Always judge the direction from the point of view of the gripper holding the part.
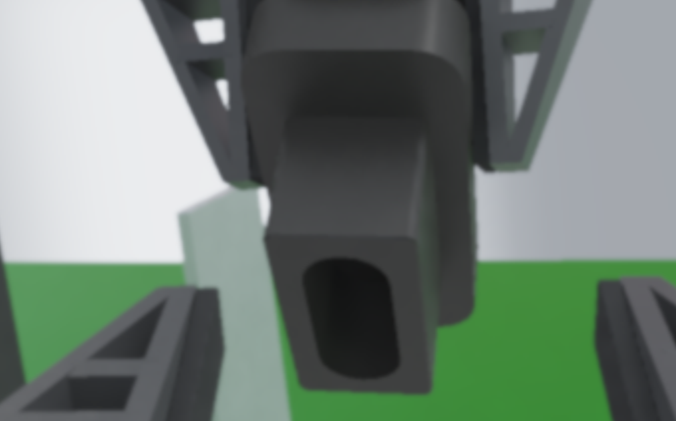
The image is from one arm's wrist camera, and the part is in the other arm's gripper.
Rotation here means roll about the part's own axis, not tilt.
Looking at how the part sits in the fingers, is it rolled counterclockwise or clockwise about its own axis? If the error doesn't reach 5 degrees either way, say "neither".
Counterclockwise
